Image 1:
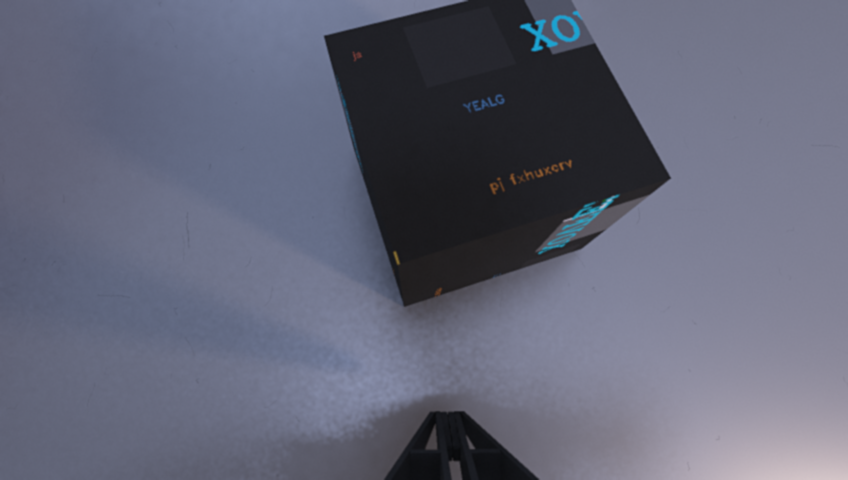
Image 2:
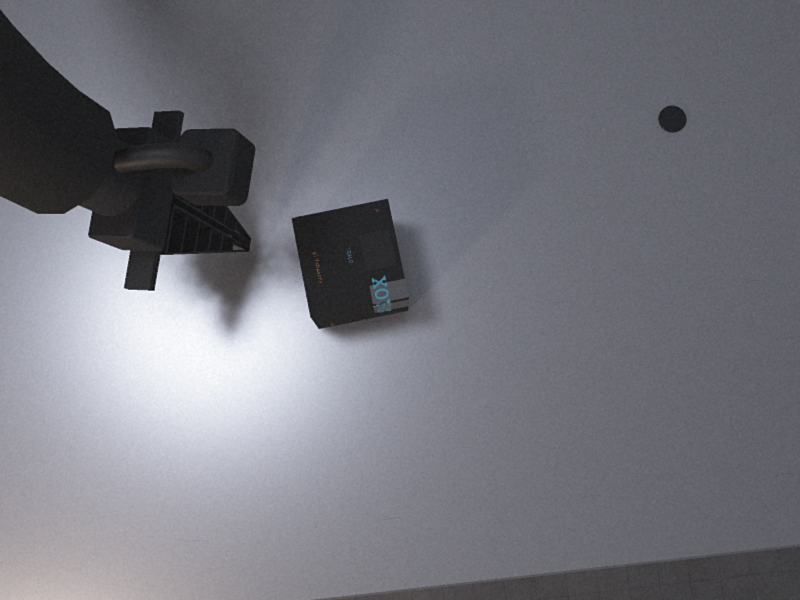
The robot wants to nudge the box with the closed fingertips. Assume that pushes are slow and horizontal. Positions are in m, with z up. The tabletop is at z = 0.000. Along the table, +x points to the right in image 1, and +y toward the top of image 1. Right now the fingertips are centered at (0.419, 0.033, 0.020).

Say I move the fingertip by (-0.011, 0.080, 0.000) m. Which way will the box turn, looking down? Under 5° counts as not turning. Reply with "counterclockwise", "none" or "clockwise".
clockwise

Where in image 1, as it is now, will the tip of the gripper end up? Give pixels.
(415, 185)

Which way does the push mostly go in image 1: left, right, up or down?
up
